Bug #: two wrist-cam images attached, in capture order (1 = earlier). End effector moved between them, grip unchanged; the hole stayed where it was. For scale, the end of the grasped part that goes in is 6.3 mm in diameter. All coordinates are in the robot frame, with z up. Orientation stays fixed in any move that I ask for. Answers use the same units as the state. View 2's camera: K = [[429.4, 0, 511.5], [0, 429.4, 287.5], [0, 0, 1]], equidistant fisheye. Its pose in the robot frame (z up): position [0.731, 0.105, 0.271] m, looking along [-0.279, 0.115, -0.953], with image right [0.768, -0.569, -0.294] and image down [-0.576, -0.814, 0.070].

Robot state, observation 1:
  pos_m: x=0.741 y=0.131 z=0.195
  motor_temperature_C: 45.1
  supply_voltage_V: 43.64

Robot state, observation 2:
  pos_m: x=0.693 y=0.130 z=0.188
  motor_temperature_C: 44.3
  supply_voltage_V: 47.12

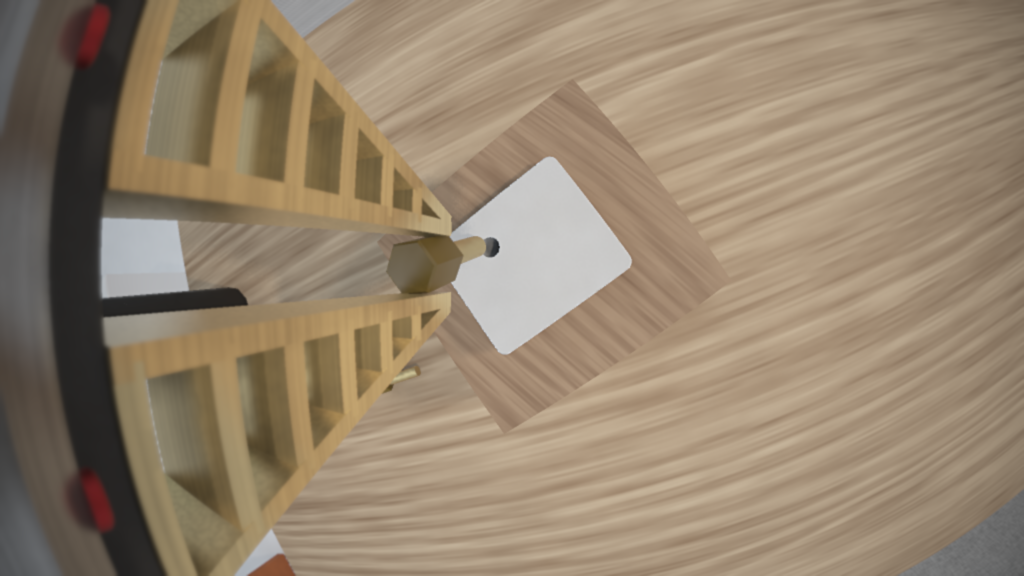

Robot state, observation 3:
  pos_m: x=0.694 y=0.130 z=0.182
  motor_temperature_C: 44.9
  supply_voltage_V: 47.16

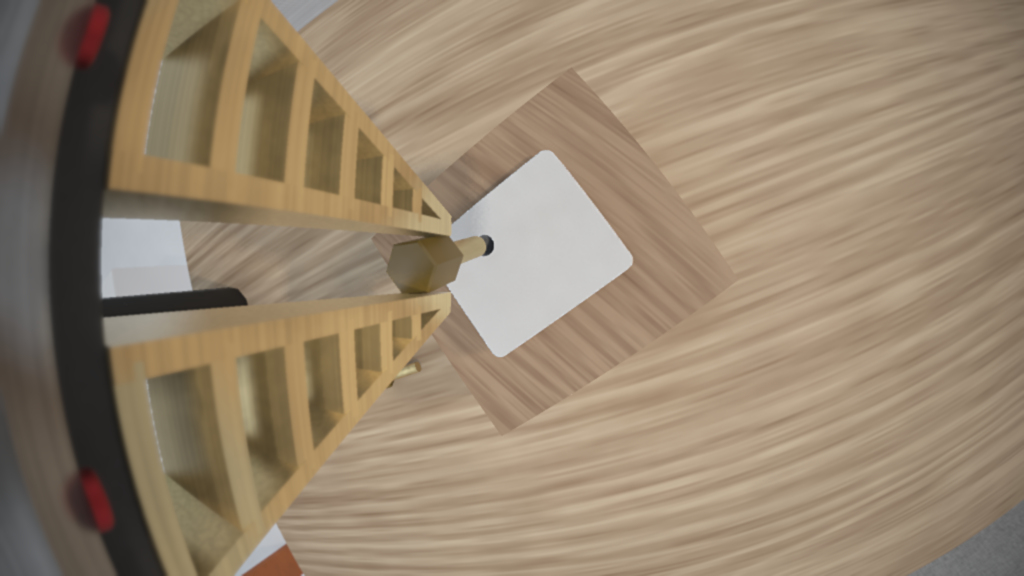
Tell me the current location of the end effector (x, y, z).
x=0.694 y=0.130 z=0.182

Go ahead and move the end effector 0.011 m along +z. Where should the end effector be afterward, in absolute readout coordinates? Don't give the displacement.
x=0.694 y=0.130 z=0.193

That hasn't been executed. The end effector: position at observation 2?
x=0.693 y=0.130 z=0.188

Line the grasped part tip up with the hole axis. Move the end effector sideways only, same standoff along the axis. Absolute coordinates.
x=0.694 y=0.131 z=0.182
